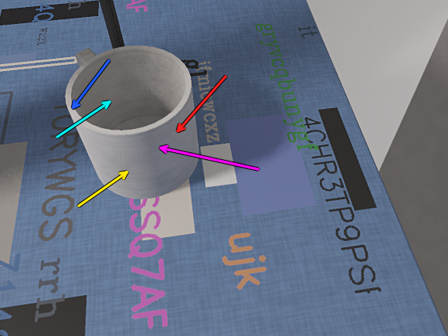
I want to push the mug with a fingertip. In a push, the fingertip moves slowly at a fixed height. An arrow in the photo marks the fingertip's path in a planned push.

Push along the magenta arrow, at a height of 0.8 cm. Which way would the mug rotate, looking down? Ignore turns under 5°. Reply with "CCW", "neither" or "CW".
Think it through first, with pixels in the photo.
The push goes from [258, 169] to [160, 147].
In the photo, it goes mostly left.
The center of mass is at [136, 124]. Projected to the push's height, it's at [141, 143].
The push's line passes through the center of mass.
Pushing left, through the center of mass, slides it with almost no turn.
Answer: neither
